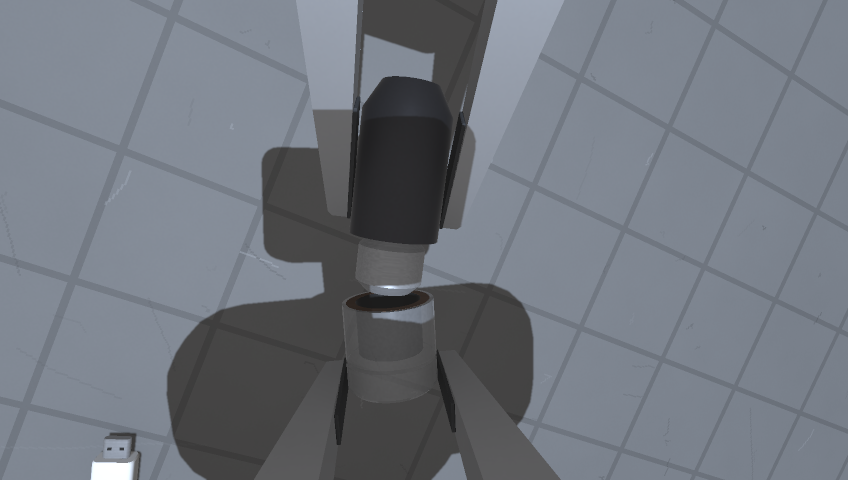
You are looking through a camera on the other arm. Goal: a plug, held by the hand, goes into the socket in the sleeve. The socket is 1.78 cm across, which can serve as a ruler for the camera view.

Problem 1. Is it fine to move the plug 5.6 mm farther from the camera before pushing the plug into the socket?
No. Swing the plug's rear end 10.2° left and 2.0° farther from the camera, pivoting on its tip. Then make that move, and guide it straight in.

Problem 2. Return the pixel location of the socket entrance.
x=388, y=299

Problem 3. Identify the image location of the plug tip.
x=387, y=289

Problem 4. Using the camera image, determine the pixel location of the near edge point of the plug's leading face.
x=387, y=295

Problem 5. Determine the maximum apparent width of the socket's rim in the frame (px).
65

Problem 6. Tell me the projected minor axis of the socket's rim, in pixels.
16

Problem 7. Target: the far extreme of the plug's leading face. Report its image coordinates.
x=387, y=283

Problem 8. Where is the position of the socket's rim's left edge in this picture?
x=355, y=302

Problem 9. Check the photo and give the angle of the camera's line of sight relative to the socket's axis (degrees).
75.5

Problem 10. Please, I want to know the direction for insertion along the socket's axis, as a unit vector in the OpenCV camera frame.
[0.05, 0.99, 0.12]

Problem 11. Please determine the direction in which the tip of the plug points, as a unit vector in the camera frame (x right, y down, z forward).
[-0.13, 0.98, 0.14]

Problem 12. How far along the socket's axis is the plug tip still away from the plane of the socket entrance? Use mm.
4.2 mm

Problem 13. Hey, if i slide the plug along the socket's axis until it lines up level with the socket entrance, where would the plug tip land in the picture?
x=388, y=304
